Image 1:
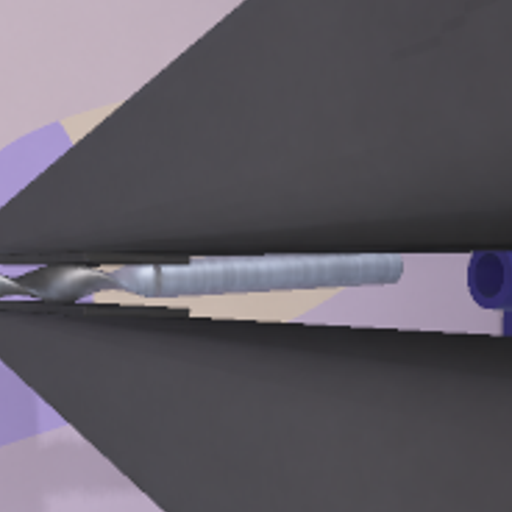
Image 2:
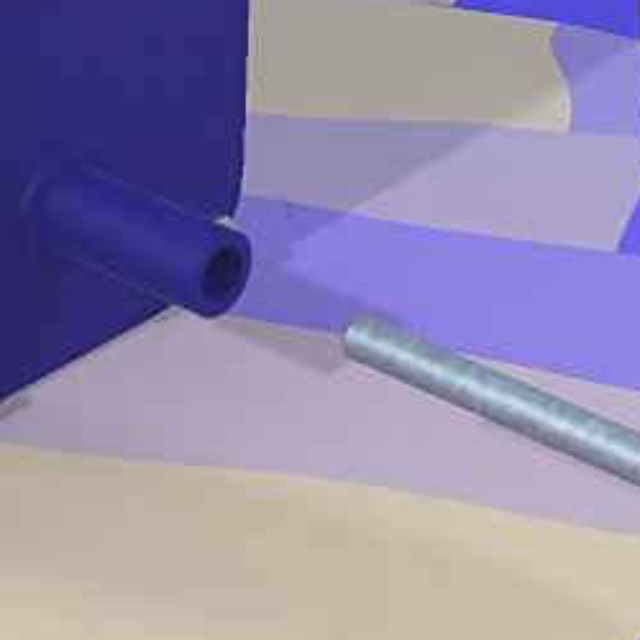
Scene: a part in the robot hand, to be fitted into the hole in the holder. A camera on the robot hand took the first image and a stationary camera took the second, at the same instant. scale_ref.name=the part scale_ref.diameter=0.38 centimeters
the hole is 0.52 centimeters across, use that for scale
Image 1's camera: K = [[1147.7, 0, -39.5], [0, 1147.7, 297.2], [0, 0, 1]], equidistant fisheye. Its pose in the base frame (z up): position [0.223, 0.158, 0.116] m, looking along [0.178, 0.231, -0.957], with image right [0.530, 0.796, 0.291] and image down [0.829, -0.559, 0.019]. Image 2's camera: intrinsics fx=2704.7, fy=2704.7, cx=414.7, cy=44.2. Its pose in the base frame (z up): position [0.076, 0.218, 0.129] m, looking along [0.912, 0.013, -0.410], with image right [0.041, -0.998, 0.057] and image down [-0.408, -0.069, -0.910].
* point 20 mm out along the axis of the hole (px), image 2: [411, 358]
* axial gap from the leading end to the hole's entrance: 14.5 mm
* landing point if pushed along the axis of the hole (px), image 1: [490, 269]
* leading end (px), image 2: [352, 334]

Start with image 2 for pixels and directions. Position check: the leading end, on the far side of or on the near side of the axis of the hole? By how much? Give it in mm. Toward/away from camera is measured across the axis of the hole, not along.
near side, 0.7 mm

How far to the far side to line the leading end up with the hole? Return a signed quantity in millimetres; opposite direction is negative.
0.7
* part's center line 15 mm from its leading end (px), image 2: [509, 402]
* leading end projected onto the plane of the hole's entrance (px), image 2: [217, 274]

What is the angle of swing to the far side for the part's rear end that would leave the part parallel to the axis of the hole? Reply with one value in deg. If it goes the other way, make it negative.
-4.8

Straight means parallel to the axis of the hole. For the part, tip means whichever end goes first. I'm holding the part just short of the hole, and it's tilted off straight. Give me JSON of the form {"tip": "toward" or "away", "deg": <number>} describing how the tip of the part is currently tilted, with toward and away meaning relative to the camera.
{"tip": "toward", "deg": 4.8}
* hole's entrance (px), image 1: [489, 275]
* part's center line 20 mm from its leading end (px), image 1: [233, 274]
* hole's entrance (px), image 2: [222, 274]
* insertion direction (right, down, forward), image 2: [-0.80, -0.29, 0.53]
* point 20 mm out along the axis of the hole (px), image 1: [352, 270]
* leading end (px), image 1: [395, 265]
